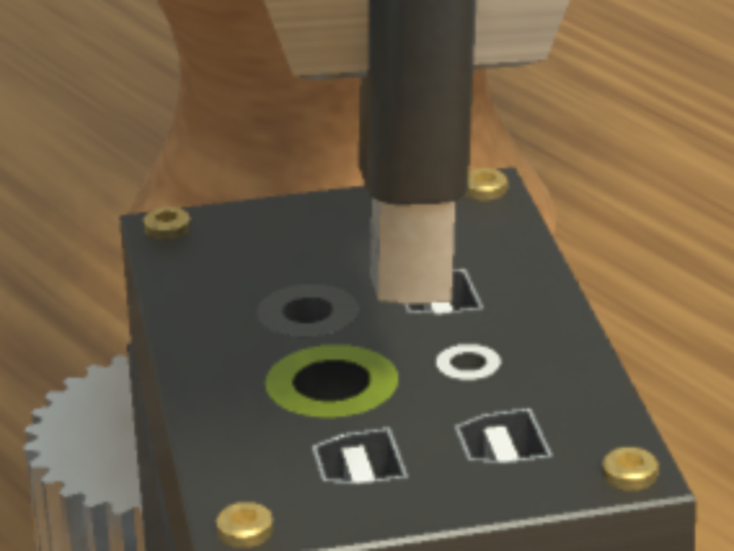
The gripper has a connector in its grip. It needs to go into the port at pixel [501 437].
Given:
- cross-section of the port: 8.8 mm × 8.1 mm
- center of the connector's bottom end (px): x=409, y=287
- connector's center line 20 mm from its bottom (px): x=415, y=107
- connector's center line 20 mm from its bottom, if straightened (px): x=403, y=113
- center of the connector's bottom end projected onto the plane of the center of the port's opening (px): x=414, y=450
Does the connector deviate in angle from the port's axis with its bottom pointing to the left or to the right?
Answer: left
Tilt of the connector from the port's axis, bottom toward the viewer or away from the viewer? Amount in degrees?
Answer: 4° toward
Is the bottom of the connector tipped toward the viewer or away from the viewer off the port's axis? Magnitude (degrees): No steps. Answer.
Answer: 4° toward
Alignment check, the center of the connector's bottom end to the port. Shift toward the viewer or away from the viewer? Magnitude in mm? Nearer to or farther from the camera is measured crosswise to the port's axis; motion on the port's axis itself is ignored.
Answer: 2 mm away
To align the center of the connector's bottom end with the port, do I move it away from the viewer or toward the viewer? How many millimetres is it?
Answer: 2 mm away
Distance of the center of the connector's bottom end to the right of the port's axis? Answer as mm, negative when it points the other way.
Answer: -9
